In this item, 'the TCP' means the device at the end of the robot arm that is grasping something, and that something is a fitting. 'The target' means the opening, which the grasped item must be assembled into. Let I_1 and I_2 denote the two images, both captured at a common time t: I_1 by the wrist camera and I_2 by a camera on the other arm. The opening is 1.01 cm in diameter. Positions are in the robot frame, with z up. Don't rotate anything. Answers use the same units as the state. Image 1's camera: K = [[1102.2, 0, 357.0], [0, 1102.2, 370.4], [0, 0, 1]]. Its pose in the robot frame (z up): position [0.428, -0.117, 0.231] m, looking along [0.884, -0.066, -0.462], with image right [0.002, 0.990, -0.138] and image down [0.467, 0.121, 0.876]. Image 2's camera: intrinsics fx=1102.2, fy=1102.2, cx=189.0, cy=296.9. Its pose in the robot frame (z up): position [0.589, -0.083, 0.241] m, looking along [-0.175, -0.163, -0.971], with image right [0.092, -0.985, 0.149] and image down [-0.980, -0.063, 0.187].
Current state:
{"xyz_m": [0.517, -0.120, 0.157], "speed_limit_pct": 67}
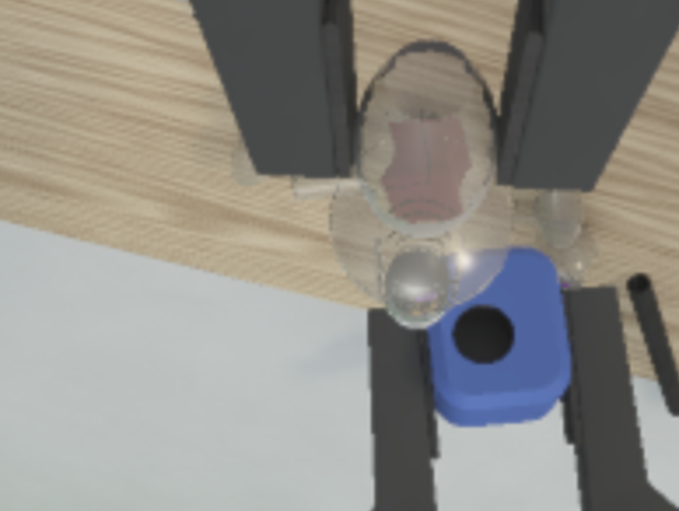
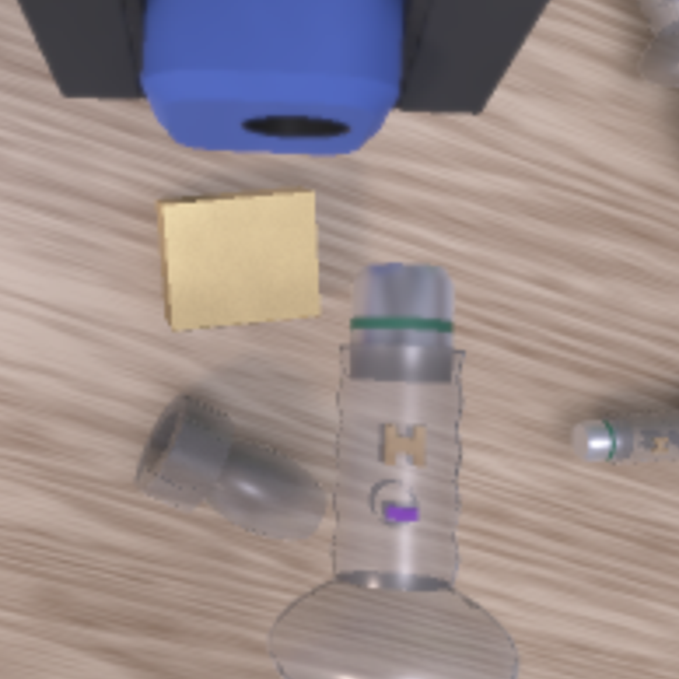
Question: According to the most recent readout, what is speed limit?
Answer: 67%
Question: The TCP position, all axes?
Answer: [0.517, -0.120, 0.157]
